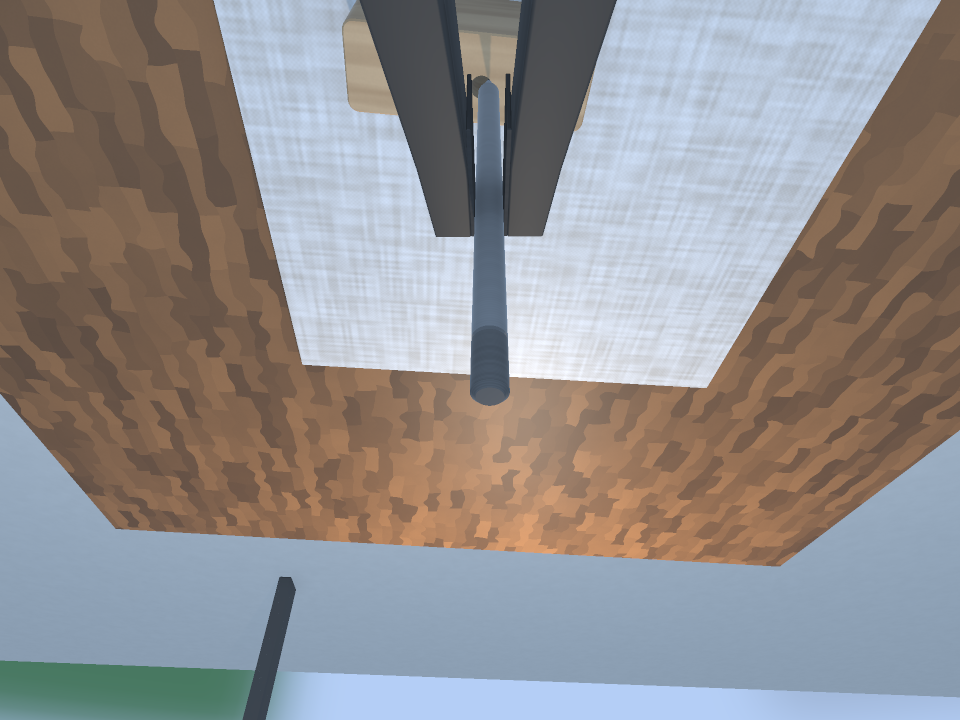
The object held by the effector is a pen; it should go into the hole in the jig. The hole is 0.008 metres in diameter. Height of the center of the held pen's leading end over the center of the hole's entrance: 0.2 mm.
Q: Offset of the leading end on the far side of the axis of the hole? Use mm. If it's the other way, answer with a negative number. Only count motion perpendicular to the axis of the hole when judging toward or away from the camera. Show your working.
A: Leading end at [488, 80], hole at [481, 87]
Gap along the axis ≈ 0.2 mm
Pushed straight in, it lands at [488, 80]
Its miss has a component of 7.3 px nearer to the camera
Scale that way ≈ 2.9 px/mm
Offset = 7.3 / 2.9 = 2.5 mm
Answer: -2.5
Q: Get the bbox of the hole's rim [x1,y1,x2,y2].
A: [470, 75, 492, 98]
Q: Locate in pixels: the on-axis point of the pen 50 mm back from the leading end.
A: [488, 144]
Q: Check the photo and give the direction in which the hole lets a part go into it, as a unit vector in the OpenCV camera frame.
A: [0.01, -0.74, 0.68]
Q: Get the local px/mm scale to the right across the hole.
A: 2.7
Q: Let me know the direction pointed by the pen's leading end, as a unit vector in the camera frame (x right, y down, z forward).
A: [0.01, -0.74, 0.68]
